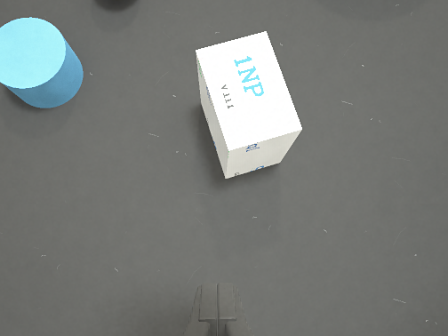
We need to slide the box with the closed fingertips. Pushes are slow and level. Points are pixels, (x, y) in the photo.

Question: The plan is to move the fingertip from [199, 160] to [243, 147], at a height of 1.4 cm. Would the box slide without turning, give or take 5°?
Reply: No
